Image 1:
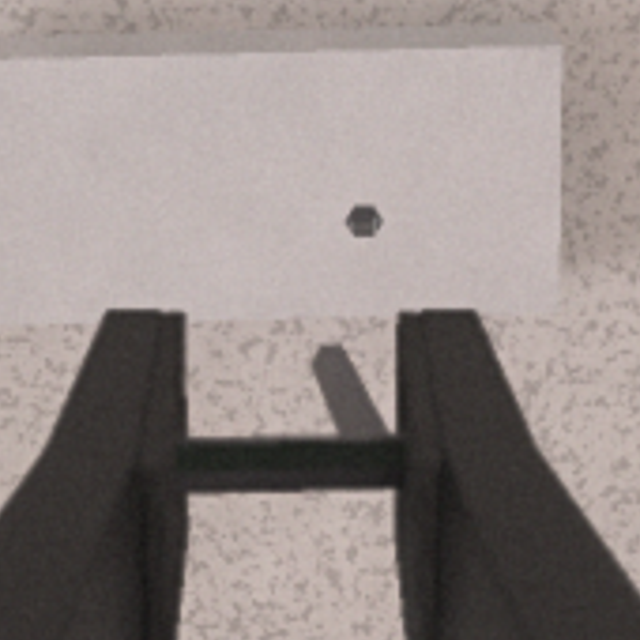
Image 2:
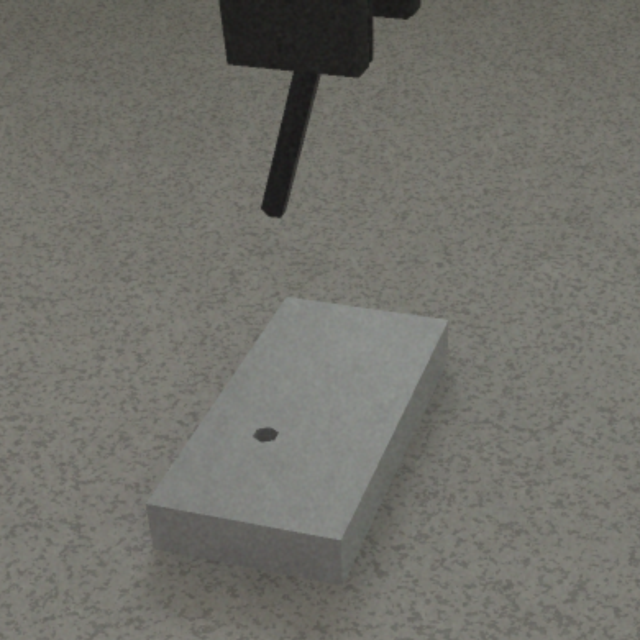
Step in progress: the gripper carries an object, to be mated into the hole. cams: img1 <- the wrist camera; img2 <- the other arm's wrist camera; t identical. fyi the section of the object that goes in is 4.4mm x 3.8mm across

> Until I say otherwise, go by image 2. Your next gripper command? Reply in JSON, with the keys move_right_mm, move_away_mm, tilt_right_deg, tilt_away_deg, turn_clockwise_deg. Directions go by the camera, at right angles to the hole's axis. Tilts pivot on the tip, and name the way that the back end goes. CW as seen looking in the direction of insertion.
{"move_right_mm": -4.4, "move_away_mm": -3.9, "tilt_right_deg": -15, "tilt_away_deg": 10, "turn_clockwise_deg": -1}
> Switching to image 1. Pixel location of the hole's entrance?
(364, 221)
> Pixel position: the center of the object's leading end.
(331, 363)
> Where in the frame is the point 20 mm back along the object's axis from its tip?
(348, 400)
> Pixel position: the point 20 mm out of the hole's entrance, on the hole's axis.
(371, 288)
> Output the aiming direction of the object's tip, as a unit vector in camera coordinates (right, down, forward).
[-0.05, 0.09, 0.99]
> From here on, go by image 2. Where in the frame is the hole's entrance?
(265, 434)
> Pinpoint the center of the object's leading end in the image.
(272, 211)
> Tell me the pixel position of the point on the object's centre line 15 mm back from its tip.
(292, 134)
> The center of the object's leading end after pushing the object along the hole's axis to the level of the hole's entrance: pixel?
(287, 421)
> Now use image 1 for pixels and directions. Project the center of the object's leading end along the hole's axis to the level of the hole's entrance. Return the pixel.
(323, 204)
